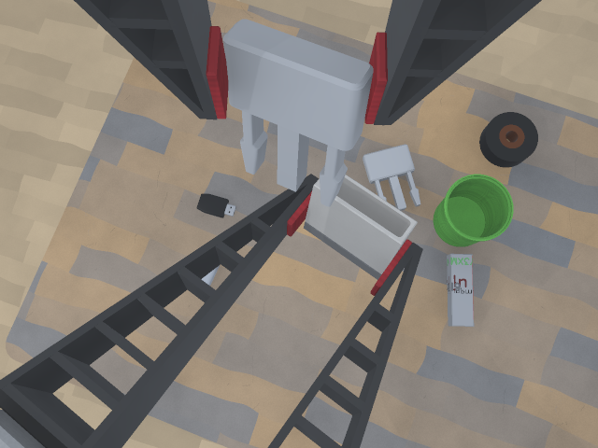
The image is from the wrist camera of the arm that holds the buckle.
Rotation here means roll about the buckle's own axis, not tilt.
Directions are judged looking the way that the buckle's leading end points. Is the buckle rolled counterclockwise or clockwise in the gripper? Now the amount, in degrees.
26 degrees clockwise

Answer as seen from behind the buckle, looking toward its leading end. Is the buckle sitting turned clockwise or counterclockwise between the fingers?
clockwise

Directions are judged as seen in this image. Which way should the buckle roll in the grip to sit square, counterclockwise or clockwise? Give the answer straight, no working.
counterclockwise
